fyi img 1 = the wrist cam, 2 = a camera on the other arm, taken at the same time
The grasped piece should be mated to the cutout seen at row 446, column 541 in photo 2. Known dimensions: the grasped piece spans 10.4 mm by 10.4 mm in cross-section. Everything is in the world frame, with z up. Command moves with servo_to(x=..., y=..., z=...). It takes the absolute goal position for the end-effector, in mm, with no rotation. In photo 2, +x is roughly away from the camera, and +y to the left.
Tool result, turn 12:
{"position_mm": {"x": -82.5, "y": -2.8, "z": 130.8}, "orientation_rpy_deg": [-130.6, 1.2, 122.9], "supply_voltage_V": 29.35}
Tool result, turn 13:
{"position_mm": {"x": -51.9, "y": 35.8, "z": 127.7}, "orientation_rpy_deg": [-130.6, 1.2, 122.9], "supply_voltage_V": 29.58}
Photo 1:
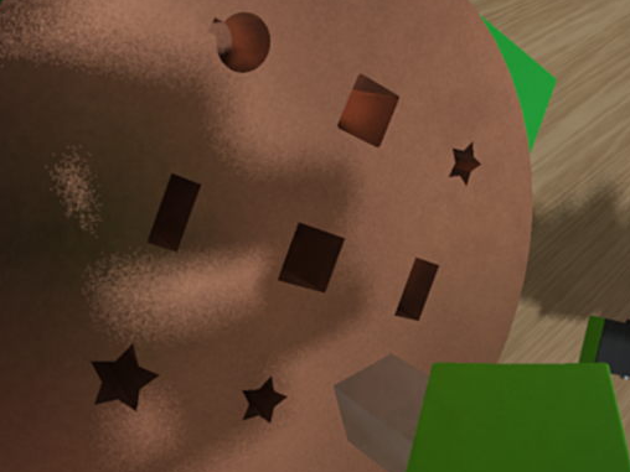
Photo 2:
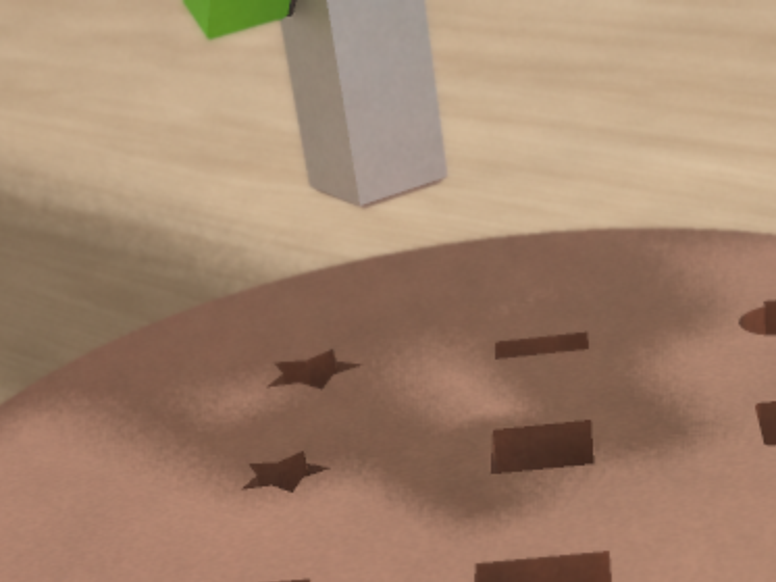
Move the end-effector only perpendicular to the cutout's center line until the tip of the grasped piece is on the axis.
servo_to(x=-55.3, y=22.0, z=127.7)

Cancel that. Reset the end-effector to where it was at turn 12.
servo_to(x=-82.5, y=-2.8, z=130.8)

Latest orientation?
[-130.6, 1.2, 122.9]
